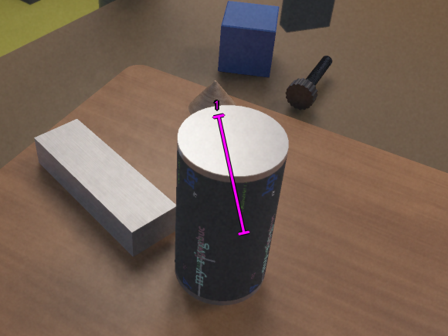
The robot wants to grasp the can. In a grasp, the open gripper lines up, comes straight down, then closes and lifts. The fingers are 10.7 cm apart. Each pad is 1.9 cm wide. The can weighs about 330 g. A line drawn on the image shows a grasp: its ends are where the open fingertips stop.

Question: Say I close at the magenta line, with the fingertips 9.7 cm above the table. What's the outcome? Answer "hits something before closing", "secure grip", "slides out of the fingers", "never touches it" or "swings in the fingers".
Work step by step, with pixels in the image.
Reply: Open fingertips: (218, 116) and (243, 232)
Way in: clear.
The fingers overlap it by 2.5 cm from their tips.
Width at the pads: 6.5 cm
Once gripped, the pads press on it head-on.
Weight: about 330 g
Center of mass: (225, 209), 0.1 cm horizontally from the middle of where it's gripped
The pads can hold that.
Answer: secure grip
